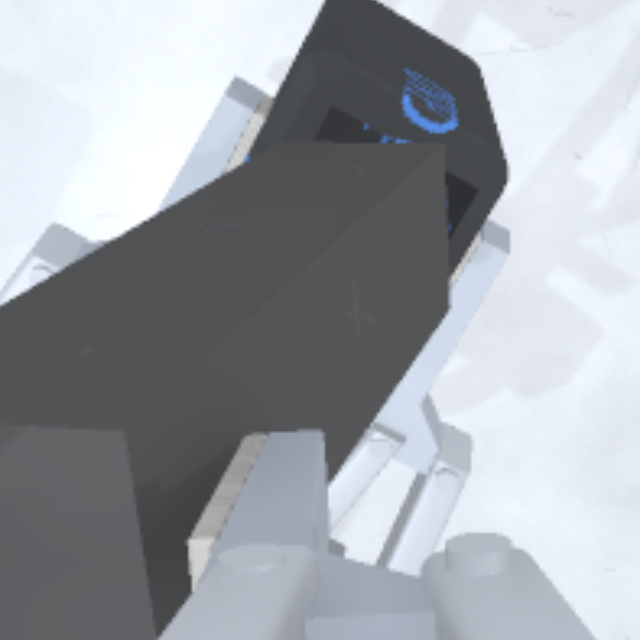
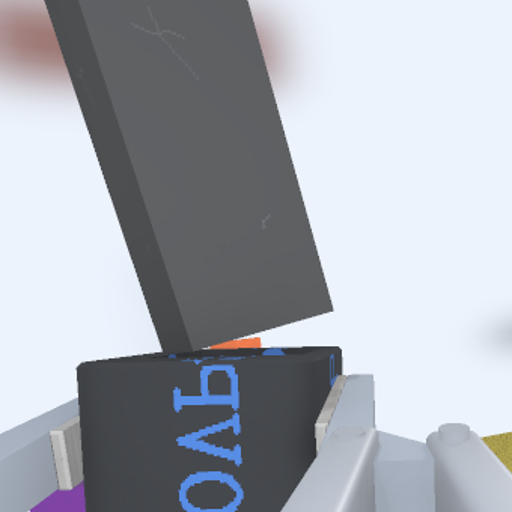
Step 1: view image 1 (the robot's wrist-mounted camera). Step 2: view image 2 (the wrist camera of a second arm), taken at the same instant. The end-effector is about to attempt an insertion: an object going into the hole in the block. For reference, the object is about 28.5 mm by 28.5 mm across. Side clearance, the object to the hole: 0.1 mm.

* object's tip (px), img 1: x=366, y=226

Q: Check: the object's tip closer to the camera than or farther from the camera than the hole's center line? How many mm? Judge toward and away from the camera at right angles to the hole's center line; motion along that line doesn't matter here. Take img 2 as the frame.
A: 0 mm
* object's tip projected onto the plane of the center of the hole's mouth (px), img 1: x=367, y=219

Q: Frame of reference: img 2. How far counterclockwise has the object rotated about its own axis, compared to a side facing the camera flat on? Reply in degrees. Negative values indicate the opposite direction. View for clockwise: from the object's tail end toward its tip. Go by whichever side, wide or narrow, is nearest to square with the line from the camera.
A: 17
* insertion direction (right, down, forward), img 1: [-0.05, -0.43, 0.90]
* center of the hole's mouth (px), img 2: x=245, y=352

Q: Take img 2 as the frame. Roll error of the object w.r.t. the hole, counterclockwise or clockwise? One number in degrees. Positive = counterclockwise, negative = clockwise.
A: 32

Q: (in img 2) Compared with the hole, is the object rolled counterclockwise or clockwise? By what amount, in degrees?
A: 32 degrees counterclockwise

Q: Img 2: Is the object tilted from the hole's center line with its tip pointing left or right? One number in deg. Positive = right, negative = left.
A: 14
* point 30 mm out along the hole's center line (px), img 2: x=239, y=207
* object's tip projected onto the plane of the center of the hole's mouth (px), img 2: x=246, y=352
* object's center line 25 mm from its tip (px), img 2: x=208, y=212

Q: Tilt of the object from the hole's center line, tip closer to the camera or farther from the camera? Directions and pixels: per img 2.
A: farther
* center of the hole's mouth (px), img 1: x=366, y=219
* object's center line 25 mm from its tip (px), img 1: x=321, y=268
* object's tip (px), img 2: x=245, y=331
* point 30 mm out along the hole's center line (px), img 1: x=360, y=274
